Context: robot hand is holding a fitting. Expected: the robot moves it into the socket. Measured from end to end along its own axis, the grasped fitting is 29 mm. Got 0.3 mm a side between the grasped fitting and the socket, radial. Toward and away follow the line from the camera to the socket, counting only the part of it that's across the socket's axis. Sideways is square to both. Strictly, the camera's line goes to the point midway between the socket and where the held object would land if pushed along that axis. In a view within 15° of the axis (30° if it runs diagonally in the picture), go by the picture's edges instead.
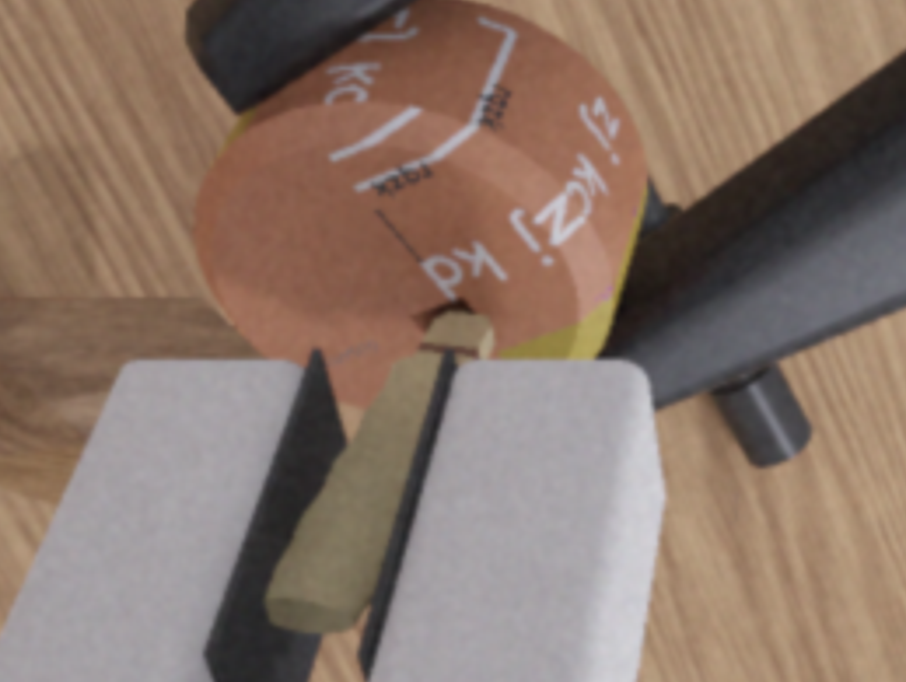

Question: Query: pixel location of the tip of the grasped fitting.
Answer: (470, 320)
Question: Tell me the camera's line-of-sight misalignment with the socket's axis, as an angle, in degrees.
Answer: 45°
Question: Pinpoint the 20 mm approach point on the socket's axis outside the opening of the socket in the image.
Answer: (365, 520)
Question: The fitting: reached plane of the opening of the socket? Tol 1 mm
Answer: yes
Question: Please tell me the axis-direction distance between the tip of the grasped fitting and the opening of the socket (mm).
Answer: 0 mm
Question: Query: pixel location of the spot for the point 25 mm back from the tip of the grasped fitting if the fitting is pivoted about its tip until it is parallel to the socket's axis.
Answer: (372, 582)
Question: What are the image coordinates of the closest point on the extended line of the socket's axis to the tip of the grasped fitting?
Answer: (443, 320)
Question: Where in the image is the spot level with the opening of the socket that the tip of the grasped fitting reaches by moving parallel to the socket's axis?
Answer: (472, 317)
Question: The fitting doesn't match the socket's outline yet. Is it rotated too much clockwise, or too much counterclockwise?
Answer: It's rotated too much clockwise.
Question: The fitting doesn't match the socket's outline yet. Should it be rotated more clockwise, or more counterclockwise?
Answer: It should be rotated more counterclockwise.
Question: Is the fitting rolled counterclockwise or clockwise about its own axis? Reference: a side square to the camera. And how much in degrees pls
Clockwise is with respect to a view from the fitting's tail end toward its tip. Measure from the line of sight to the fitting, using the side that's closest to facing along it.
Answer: counterclockwise, 30°
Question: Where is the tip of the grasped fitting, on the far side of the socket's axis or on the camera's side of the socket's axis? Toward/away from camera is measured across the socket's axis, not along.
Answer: camera's side
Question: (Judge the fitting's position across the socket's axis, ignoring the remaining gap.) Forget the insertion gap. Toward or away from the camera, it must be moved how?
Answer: Away from the camera
